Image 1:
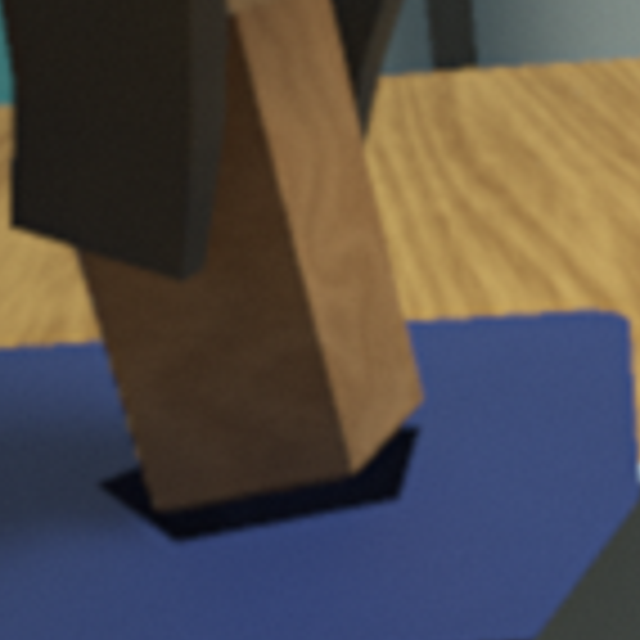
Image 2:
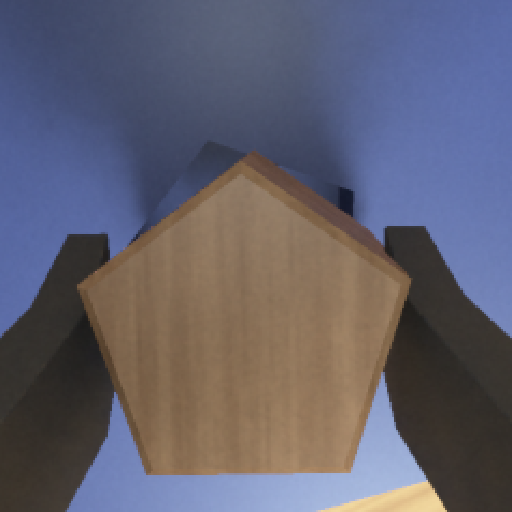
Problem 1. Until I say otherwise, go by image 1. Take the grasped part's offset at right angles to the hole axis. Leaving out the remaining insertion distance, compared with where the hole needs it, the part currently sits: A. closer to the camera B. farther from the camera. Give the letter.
B
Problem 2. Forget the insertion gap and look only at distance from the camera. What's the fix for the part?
Move it toward the camera.
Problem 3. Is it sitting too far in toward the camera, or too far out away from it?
Too far out away from it
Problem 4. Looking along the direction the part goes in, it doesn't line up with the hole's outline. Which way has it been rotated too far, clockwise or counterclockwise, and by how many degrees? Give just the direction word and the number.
clockwise 15
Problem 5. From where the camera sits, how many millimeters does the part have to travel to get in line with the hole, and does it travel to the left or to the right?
1 mm, to the left
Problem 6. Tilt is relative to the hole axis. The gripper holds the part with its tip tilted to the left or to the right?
The tip is tilted to the right.
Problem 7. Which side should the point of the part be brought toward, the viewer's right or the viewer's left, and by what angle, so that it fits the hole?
The viewer's left, 6°
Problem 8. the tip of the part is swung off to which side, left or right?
right
